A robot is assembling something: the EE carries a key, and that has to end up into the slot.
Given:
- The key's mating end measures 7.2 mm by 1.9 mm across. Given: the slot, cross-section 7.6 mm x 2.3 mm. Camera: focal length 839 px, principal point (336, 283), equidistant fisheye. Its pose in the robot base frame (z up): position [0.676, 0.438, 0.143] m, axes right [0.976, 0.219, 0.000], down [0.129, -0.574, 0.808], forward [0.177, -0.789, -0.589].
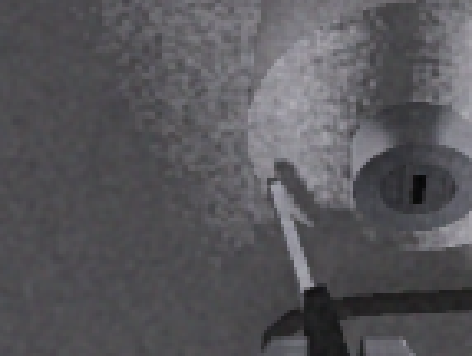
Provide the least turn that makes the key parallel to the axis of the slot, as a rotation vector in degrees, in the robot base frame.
[-4, -18, 0]
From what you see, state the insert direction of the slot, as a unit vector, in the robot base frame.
[0.00, 0.00, -1.00]
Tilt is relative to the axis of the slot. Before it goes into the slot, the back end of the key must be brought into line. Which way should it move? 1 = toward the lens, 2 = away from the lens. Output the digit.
1
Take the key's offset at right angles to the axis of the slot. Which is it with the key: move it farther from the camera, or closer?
Move it farther from the camera, 4.4 mm.
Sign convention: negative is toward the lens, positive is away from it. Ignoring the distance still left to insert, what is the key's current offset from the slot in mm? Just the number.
-4.4
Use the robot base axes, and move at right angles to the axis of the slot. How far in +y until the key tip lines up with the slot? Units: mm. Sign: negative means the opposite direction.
1.5
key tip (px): (271, 181)
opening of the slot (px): (418, 189)
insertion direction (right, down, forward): [0.00, -0.81, 0.59]
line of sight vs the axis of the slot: 47.8°
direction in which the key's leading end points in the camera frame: [-0.28, -0.84, 0.46]
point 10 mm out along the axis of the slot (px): (422, 234)
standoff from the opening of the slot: 1.9 mm
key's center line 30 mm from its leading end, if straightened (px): (261, 334)
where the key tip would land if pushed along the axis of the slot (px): (272, 173)
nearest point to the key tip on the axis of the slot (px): (418, 197)
